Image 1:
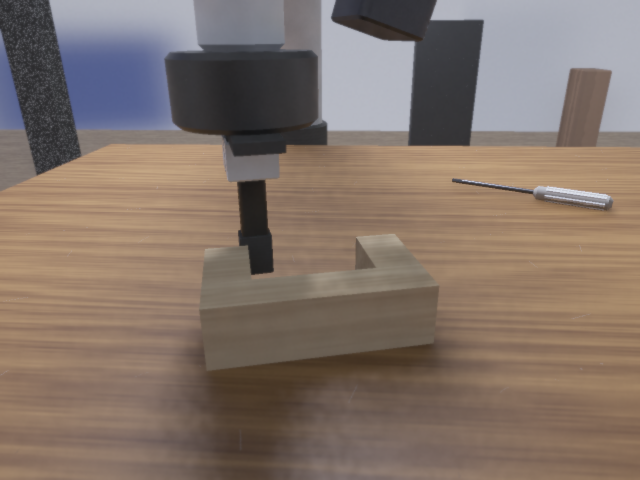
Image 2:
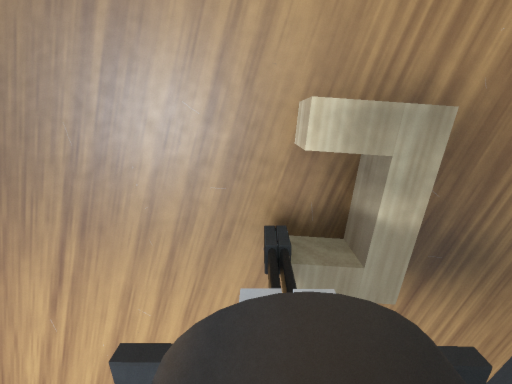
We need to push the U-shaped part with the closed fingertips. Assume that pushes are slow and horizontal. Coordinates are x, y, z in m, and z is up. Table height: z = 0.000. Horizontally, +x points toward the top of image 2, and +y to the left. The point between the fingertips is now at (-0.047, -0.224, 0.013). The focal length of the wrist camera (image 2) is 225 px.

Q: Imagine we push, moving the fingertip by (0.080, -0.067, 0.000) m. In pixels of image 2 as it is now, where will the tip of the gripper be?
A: (415, 95)

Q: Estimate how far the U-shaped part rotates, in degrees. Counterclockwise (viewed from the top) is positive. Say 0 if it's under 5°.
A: -20
